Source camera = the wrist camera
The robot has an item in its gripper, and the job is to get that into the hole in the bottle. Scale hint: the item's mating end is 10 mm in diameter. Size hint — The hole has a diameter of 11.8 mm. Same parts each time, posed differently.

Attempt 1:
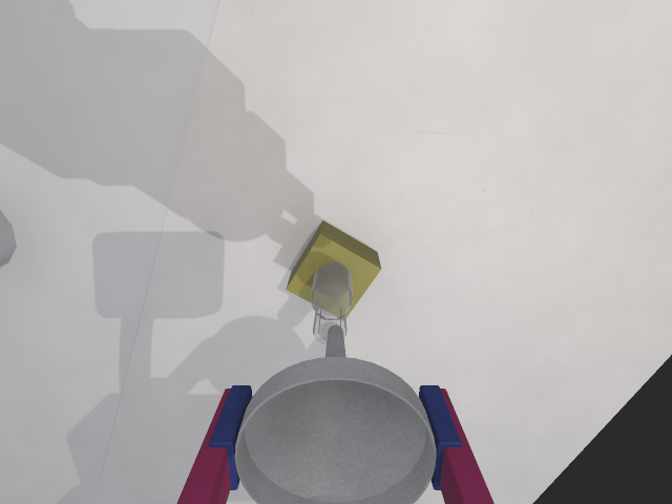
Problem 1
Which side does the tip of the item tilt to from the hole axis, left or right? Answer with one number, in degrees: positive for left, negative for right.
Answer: 1.0
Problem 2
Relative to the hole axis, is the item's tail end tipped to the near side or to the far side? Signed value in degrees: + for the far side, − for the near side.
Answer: -3.3
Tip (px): (335, 332)
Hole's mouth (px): (329, 331)
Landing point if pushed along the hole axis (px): (335, 331)
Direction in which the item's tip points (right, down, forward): [0.00, -0.32, 0.95]
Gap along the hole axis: 0 mm

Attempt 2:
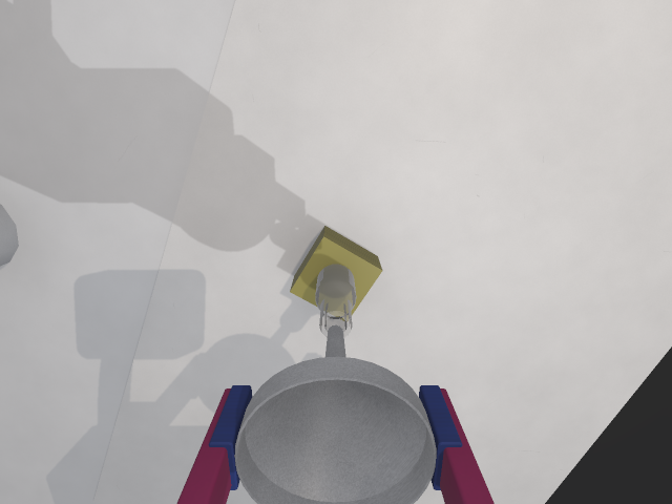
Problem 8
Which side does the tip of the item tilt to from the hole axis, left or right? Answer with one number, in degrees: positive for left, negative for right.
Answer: 0.0
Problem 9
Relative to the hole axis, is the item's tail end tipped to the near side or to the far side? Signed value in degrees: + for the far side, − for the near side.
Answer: 0.4
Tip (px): (335, 332)
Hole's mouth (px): (335, 325)
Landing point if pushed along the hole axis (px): (335, 325)
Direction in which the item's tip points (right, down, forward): [0.00, -0.32, 0.95]
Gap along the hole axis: 7 mm

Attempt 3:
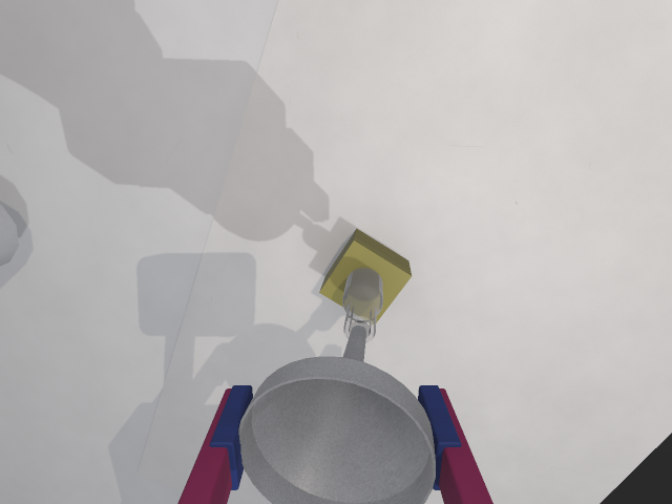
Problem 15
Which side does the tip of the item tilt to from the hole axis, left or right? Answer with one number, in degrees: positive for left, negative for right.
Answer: -2.8
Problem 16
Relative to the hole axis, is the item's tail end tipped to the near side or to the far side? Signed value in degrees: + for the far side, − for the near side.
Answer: 0.0
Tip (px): (358, 332)
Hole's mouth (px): (359, 330)
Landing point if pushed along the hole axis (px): (359, 322)
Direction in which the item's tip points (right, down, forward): [0.17, -0.32, 0.93]
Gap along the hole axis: 10 mm

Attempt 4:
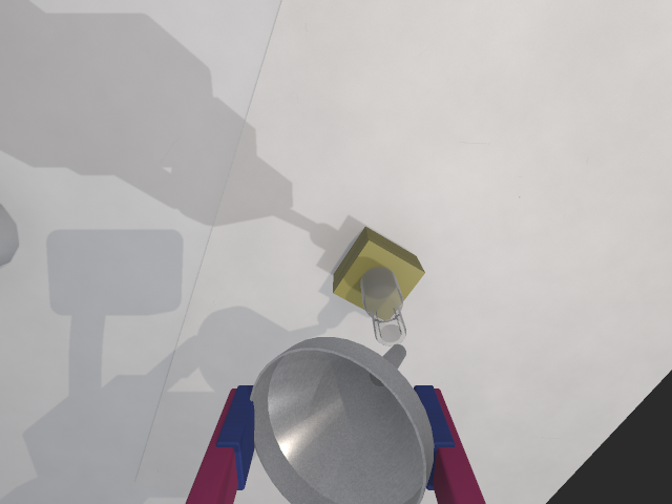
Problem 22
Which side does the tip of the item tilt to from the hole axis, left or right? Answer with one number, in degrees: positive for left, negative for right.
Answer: -22.2
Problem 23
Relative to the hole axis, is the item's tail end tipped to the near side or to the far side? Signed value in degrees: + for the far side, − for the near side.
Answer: -19.8
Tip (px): (398, 351)
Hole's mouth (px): (390, 333)
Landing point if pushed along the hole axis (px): (393, 332)
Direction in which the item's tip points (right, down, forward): [0.45, -0.14, 0.88]
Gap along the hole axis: 16 mm

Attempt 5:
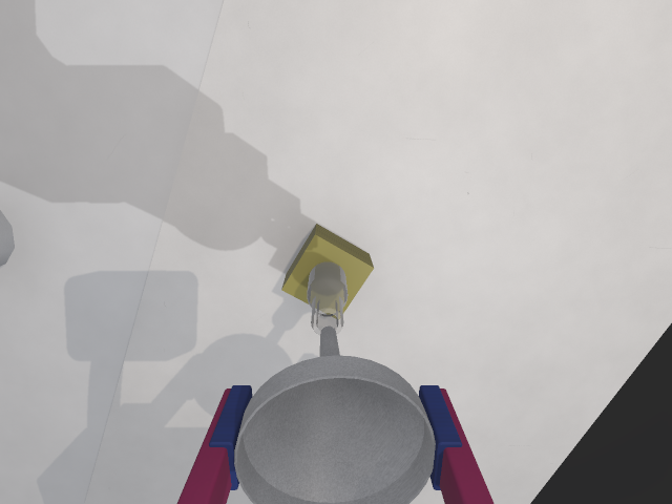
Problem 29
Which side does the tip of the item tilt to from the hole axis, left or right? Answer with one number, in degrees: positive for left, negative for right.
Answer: 1.8
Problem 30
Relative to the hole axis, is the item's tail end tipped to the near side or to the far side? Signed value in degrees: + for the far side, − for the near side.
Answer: -0.4
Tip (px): (328, 333)
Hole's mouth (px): (327, 323)
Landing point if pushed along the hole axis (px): (328, 325)
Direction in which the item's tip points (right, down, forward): [-0.05, -0.31, 0.95]
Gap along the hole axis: 8 mm

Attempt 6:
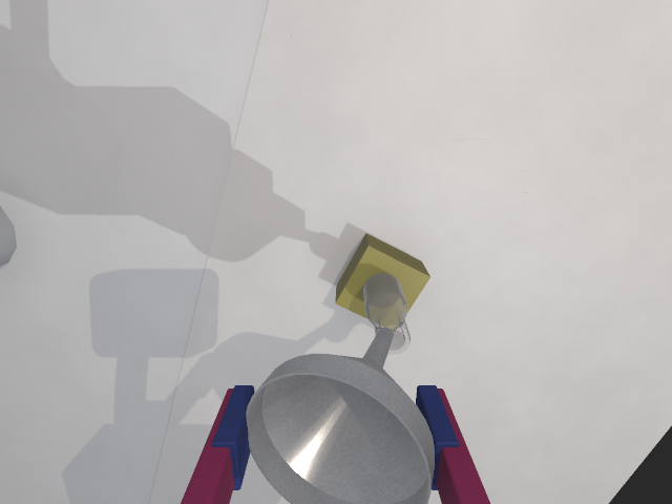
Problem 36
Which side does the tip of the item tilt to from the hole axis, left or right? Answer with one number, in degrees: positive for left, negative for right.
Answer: -18.8
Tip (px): (385, 334)
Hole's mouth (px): (393, 340)
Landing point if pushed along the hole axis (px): (385, 332)
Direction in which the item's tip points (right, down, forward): [0.35, -0.31, 0.88]
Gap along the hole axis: 1 mm

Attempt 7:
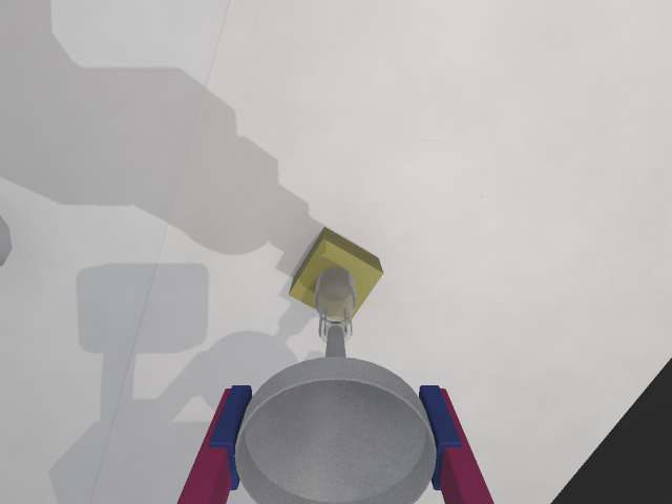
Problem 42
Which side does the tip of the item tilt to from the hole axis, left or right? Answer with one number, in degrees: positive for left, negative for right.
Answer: 0.0
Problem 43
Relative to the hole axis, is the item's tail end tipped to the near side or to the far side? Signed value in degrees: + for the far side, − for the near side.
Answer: 0.0
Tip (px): (335, 332)
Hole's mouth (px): (335, 331)
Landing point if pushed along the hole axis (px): (335, 331)
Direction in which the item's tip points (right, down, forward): [0.00, -0.32, 0.95]
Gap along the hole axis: 0 mm

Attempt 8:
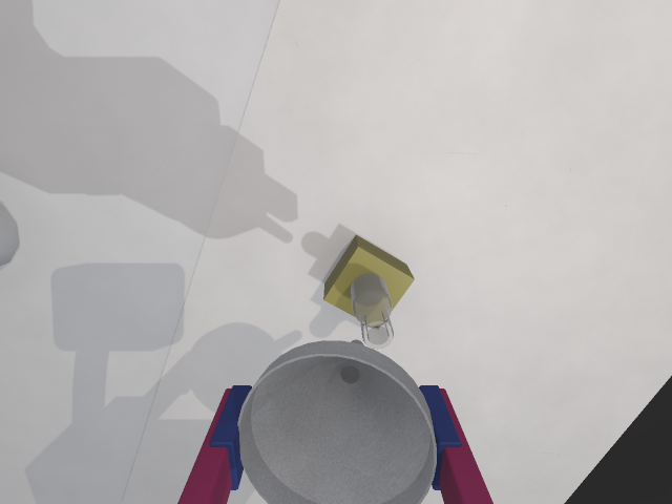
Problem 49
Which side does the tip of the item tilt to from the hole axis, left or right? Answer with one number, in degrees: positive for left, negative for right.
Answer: -7.2
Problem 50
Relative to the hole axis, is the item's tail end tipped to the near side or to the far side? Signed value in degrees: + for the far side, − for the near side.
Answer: -10.5
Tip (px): (356, 347)
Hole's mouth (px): (378, 335)
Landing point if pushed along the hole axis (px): (355, 334)
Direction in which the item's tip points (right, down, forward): [0.15, -0.16, 0.98]
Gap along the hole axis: 12 mm
